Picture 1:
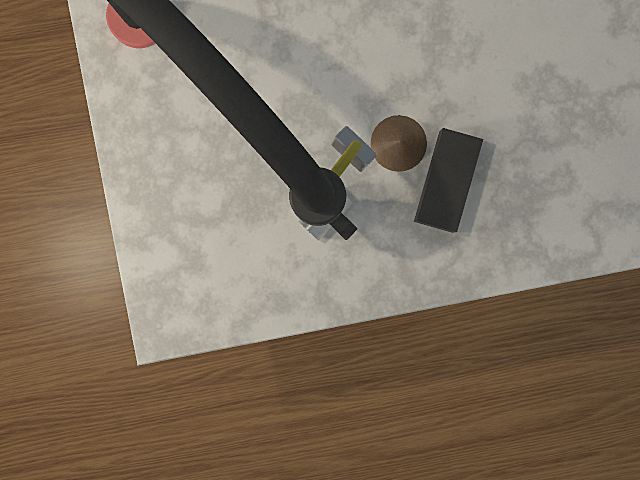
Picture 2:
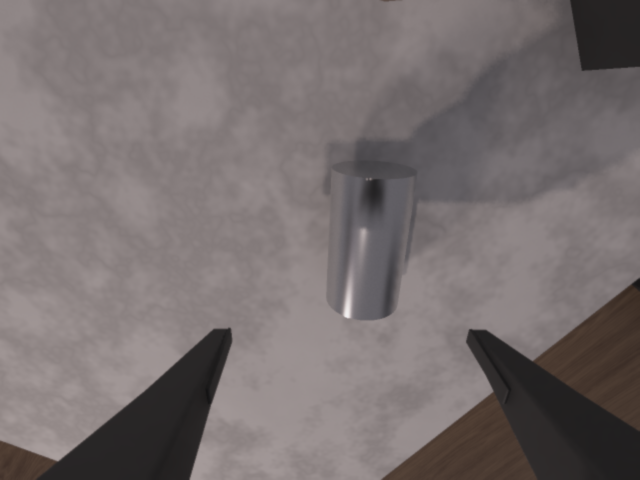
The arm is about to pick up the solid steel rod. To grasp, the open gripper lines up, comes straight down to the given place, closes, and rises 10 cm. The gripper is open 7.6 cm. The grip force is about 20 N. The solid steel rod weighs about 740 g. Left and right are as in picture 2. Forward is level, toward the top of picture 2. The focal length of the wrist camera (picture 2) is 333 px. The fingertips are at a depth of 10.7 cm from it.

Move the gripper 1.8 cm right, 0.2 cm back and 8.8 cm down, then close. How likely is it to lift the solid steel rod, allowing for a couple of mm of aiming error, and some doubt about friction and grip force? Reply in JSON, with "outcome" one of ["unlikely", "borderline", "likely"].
{"outcome": "likely"}

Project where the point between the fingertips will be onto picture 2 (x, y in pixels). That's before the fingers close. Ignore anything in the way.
(367, 232)

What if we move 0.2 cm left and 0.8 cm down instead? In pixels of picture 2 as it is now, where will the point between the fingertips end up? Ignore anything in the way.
(340, 319)

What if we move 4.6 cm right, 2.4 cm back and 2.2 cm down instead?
(453, 345)

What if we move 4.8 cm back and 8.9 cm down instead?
(334, 299)

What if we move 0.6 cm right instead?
(370, 334)
